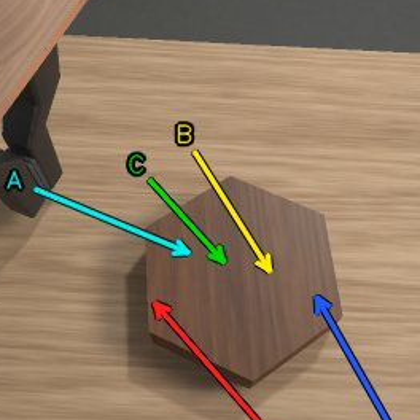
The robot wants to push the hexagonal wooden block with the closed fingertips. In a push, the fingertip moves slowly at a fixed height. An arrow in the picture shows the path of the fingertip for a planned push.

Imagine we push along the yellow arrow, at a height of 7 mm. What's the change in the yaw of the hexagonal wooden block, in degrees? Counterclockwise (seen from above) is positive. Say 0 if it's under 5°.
-19
